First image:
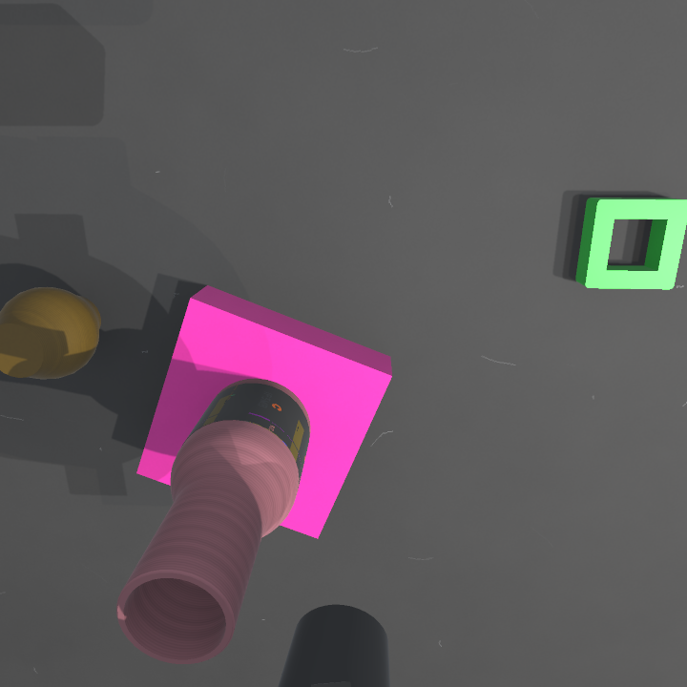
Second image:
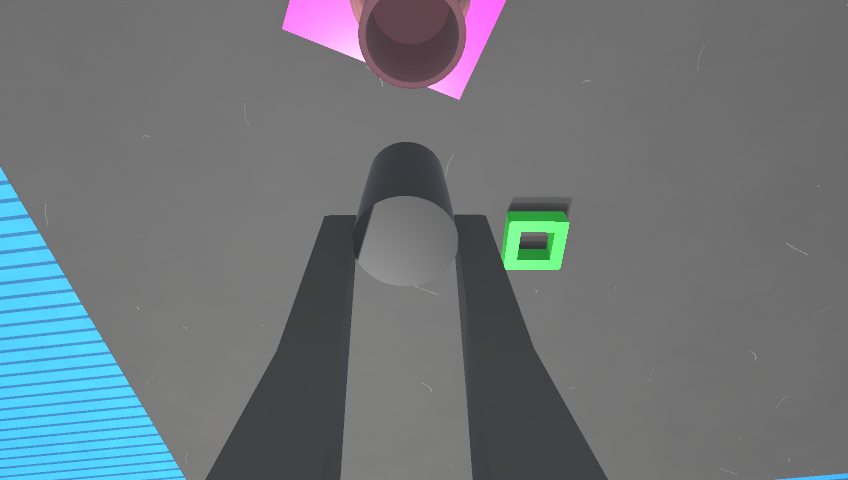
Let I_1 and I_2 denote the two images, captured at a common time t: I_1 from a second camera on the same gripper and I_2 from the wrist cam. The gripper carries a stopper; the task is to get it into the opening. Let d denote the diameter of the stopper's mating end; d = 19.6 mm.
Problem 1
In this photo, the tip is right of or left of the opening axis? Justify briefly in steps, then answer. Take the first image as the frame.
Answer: Tip at (340, 642), opening at (174, 620)
Gap along the axis ≈ 2.5 mm
Pushed straight in, it lands at (341, 631)
Its miss has a component of 164.7 px right
Scale that way ≈ 5.23 px/mm
Offset = 164.7 / 5.23 = 31.5 mm
Answer: right

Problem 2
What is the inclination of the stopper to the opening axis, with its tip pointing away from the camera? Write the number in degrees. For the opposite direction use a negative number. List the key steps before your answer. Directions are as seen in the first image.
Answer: If it were straight, the stopper would be seen about 47° from end-on
It's seen about 48° from end-on
Its tail end leans 48 - 47 = 1° farther from the camera, so its tip points closer to the camera
Answer: -1

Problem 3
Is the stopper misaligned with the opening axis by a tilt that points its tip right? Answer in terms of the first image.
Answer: yes

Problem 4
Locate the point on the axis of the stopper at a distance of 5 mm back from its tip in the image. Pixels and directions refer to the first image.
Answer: (338, 665)

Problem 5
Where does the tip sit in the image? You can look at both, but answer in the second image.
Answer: (406, 176)

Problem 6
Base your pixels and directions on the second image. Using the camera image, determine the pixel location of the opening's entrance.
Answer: (412, 36)

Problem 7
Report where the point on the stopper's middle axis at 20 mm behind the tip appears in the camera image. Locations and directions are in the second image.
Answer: (405, 216)

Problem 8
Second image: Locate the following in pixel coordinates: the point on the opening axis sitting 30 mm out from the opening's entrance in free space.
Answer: (414, 84)

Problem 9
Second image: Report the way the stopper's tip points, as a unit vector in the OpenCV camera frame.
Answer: [-0.01, -0.51, 0.86]

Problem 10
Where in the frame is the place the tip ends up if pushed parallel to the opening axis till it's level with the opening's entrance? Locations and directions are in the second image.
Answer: (406, 171)

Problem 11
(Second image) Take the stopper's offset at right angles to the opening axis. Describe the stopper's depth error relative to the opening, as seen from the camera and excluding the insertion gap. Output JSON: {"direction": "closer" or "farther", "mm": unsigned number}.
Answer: {"direction": "farther", "mm": 32.2}

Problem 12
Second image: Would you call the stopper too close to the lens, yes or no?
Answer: No
